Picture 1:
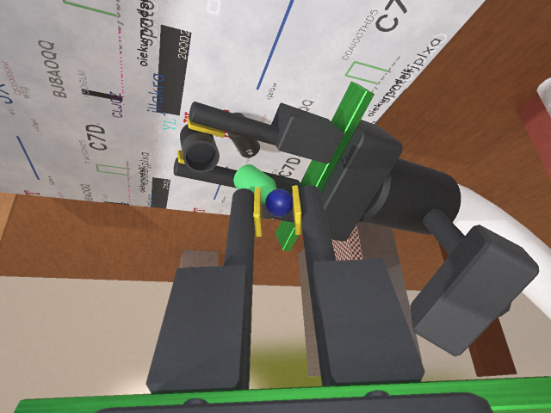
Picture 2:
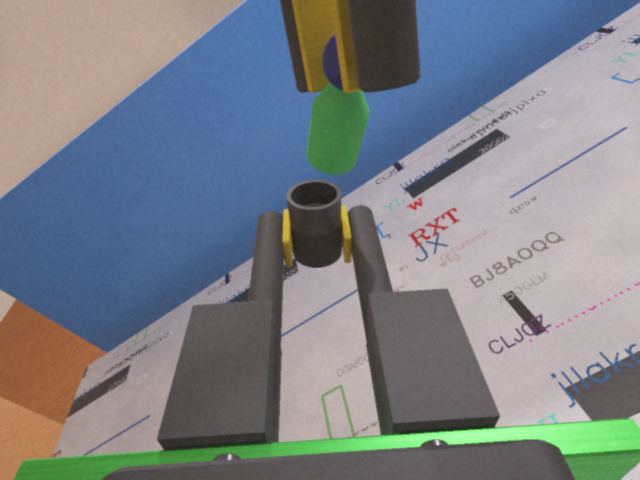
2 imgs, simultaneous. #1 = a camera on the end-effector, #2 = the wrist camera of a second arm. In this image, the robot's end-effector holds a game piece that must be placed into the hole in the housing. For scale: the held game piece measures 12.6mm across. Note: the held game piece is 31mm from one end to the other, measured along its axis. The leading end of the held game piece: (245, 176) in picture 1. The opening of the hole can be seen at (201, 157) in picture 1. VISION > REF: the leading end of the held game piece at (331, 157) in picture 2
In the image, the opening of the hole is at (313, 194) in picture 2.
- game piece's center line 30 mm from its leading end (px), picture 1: (285, 207)
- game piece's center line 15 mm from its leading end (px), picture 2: (341, 107)
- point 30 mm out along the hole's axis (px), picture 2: (307, 97)
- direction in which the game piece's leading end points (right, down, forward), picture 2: [-0.13, 0.56, 0.82]
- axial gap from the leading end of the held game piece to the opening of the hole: 20.6 mm
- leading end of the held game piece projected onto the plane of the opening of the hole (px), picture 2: (333, 223)
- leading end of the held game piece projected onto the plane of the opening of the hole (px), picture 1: (236, 156)
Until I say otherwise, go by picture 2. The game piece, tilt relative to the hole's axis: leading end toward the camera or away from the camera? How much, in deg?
away, 17 degrees
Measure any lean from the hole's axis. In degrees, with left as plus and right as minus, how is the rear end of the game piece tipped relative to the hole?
-9°
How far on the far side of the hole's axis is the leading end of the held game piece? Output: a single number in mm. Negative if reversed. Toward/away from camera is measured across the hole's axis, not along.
-16.1
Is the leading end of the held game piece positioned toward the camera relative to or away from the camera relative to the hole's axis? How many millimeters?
toward, 16.1 mm
